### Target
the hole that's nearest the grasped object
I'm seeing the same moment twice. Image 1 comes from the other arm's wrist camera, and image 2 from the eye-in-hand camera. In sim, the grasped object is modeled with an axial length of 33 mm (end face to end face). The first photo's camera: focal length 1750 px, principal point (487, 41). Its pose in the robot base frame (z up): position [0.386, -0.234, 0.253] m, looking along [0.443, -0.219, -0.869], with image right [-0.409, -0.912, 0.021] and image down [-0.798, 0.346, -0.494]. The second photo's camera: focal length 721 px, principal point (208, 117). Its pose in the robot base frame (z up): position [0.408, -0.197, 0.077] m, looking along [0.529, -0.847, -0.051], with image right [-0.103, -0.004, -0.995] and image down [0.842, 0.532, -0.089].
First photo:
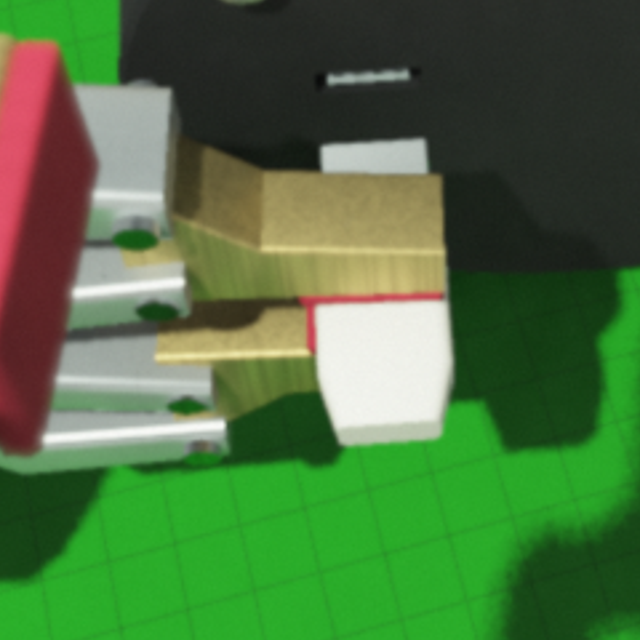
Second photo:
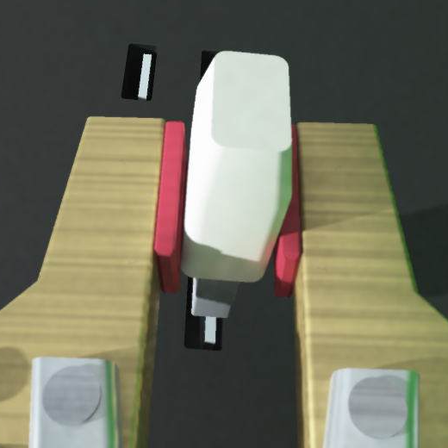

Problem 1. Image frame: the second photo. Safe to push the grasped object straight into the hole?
Yes. It's lined up and straight, so guide it straight in.
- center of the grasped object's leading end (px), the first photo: (374, 149)
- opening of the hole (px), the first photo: (368, 80)
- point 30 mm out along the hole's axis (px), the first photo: (383, 320)
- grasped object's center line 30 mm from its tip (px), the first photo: (388, 401)
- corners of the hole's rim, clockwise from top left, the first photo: (314, 74), (420, 67), (421, 87), (316, 94)
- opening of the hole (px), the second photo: (205, 303)
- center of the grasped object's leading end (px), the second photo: (212, 271)
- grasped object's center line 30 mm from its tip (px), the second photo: (245, 122)
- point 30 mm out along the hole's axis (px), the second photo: (232, 178)
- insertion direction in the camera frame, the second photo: [-0.10, 0.62, 0.78]
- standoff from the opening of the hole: 9.1 mm
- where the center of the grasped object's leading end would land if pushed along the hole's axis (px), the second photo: (205, 302)
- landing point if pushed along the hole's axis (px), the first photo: (369, 80)
